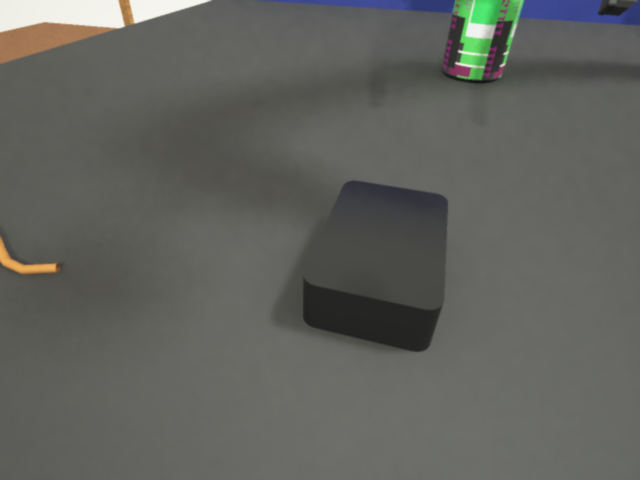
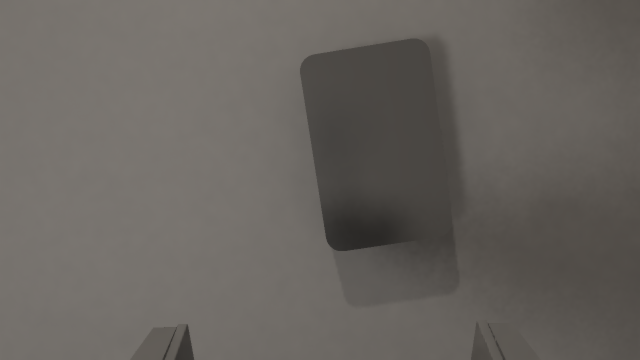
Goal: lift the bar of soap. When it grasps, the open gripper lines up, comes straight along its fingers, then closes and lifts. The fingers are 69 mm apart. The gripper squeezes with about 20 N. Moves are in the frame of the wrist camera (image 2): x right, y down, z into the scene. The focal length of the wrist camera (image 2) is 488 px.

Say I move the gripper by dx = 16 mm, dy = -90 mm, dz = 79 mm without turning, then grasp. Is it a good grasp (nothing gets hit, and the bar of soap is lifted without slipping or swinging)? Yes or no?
Yes

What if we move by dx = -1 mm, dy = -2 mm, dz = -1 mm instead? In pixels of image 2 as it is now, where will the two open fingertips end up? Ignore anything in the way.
(188, 337) and (470, 334)

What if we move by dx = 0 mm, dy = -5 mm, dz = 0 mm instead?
(192, 324) and (472, 321)
